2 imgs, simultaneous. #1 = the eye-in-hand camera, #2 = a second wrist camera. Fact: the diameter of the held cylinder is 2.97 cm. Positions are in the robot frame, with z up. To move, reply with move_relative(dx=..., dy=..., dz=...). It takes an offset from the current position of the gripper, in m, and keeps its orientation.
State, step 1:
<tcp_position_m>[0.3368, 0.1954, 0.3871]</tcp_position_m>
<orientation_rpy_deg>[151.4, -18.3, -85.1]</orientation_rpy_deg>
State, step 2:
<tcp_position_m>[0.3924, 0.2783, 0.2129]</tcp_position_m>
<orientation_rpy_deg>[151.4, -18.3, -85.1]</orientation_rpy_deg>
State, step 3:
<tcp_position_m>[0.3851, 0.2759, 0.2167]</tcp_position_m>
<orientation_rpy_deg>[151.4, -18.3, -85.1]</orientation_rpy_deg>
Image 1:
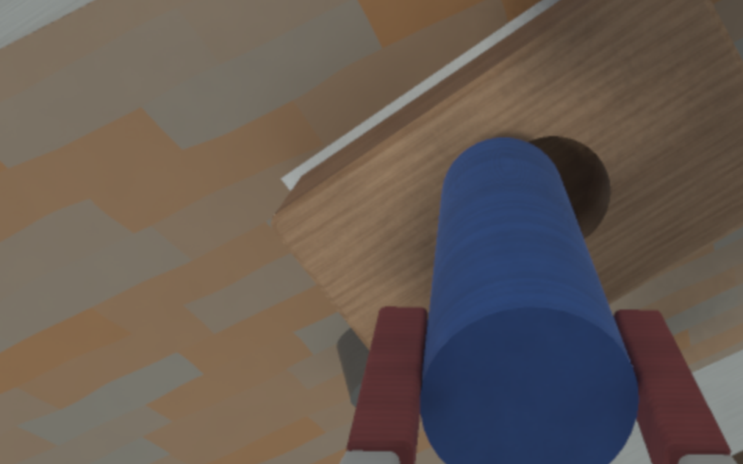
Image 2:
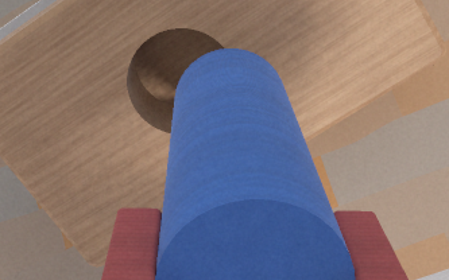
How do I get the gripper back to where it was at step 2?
move_relative(dx=0.0073, dy=0.0024, dz=-0.0038)
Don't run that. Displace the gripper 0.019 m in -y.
move_relative(dx=0.0000, dy=-0.0190, dz=0.0000)
